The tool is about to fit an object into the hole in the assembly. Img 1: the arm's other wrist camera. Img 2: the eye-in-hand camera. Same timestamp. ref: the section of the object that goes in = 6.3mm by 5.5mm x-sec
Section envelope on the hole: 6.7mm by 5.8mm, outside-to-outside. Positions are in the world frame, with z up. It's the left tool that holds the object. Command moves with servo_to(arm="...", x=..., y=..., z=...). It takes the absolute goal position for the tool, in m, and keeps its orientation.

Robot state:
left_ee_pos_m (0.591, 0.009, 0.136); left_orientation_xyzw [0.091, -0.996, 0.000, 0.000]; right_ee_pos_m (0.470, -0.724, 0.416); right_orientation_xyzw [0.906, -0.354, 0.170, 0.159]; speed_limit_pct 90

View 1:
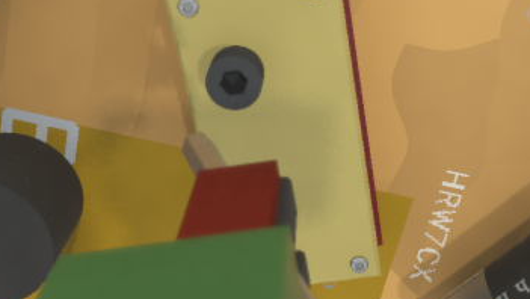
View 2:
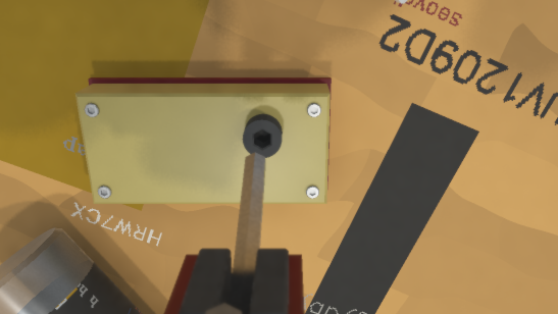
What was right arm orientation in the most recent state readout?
[0.906, -0.354, 0.170, 0.159]
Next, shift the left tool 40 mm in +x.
servo_to(arm="left", x=0.631, y=0.009, z=0.136)
